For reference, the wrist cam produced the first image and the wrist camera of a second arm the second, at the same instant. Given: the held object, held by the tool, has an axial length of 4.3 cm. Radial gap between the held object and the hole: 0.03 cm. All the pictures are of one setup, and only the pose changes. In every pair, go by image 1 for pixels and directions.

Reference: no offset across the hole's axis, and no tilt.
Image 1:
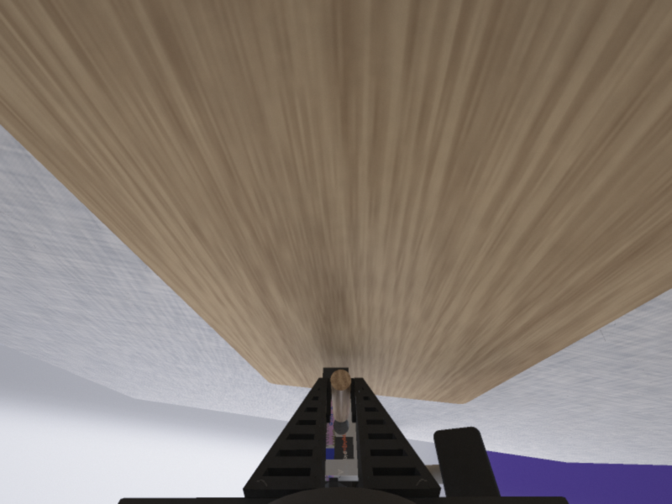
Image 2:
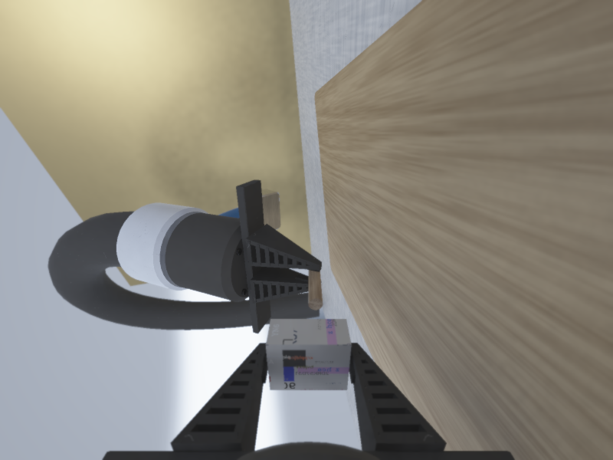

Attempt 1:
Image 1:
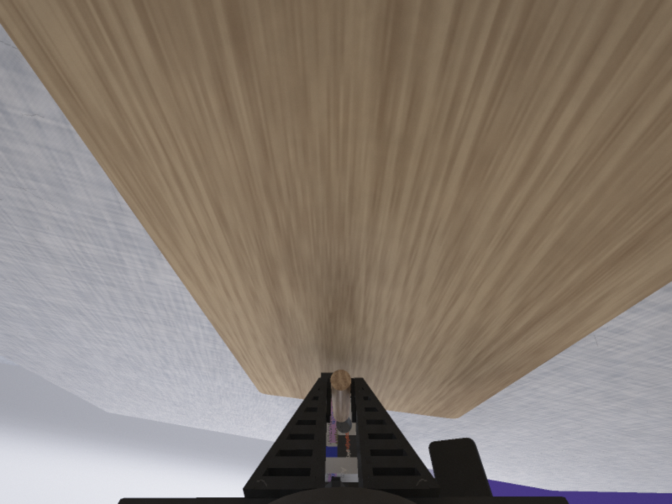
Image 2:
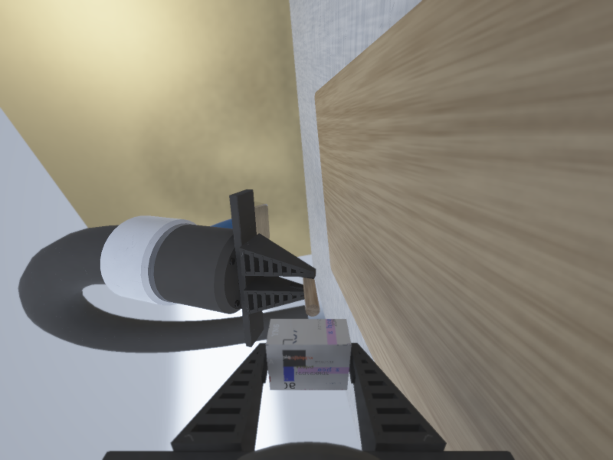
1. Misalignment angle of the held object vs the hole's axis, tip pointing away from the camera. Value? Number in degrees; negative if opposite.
5

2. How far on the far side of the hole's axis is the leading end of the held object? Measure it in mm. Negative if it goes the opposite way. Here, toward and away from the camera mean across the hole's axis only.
-2

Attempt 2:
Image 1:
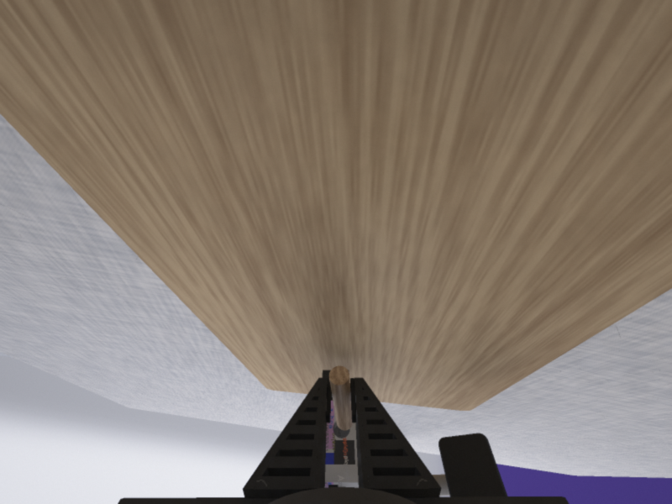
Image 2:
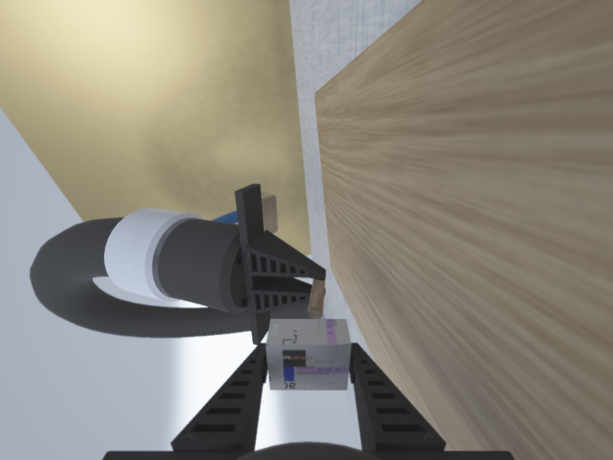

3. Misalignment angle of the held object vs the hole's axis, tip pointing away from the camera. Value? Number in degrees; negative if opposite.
-6

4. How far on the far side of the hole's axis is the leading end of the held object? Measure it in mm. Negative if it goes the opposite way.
0

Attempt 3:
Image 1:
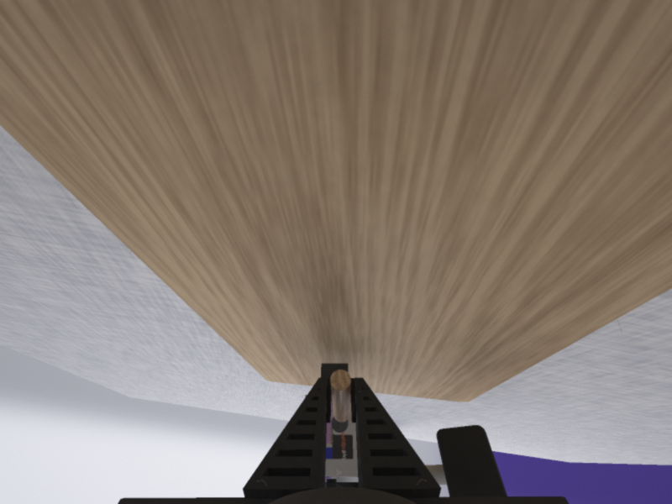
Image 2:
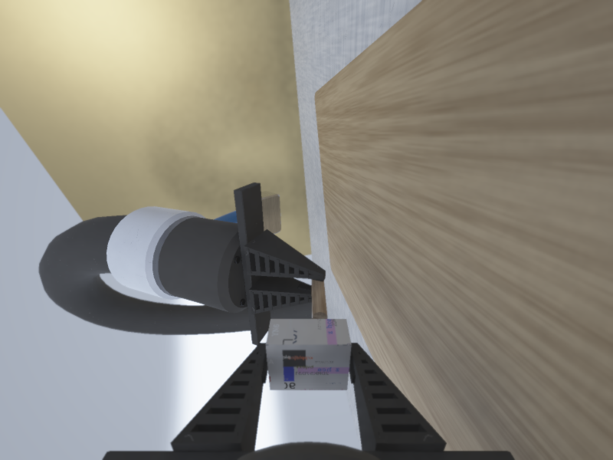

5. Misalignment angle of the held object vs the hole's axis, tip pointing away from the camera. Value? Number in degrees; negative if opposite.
0

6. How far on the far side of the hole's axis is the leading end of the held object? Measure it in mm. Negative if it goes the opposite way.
2

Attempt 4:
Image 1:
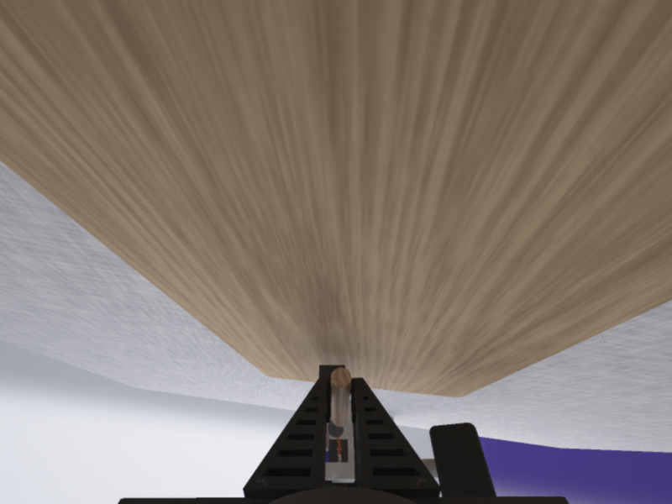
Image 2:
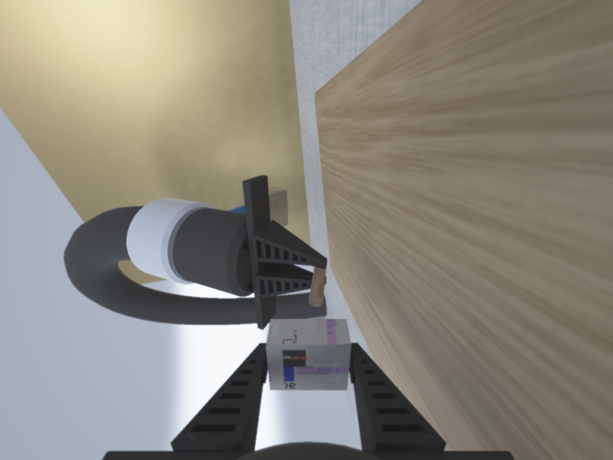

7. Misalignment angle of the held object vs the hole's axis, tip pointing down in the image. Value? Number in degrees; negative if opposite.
7

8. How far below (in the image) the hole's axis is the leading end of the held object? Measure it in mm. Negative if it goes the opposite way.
0

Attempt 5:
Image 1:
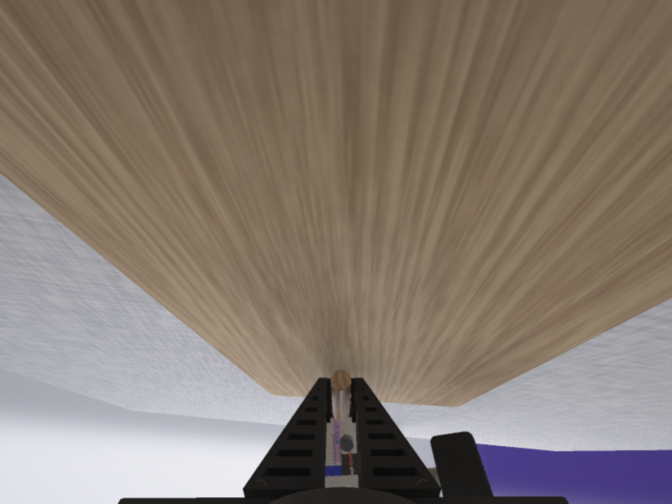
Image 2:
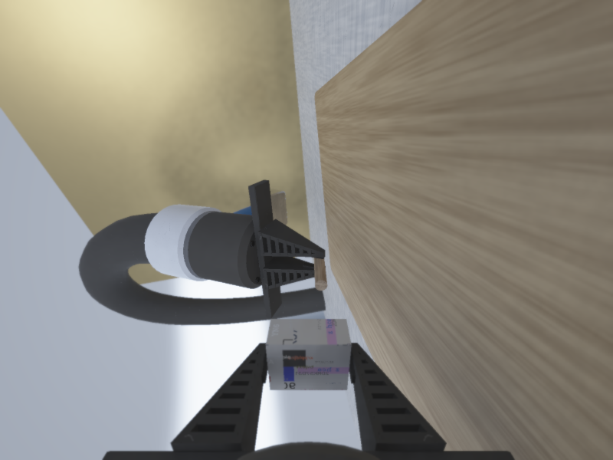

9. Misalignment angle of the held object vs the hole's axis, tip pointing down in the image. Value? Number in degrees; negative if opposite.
0

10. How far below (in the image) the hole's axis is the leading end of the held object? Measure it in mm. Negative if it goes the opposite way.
-4
